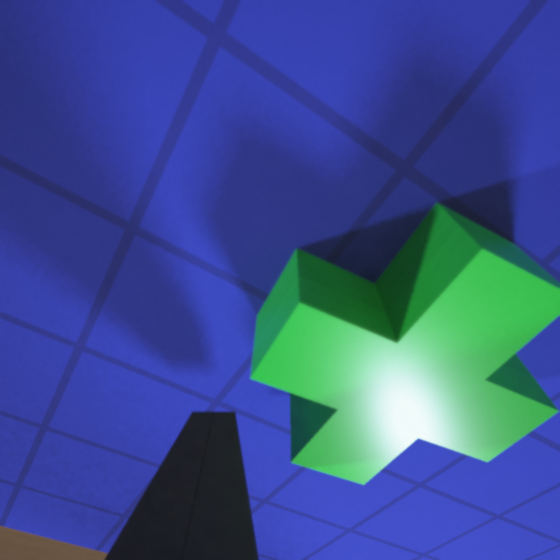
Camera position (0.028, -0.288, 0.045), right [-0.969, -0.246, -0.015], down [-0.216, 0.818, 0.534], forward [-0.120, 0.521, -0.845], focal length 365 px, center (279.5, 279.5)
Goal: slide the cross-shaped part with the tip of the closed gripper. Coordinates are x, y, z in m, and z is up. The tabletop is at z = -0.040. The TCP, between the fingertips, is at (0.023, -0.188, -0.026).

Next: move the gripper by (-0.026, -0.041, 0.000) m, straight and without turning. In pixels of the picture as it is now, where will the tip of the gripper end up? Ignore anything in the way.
(342, 346)

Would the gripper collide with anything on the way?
Yes

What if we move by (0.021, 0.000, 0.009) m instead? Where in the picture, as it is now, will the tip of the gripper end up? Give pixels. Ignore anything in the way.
(139, 439)

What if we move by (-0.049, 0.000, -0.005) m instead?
(363, 437)

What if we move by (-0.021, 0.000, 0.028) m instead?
(283, 538)

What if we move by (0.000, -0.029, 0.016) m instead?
(226, 409)
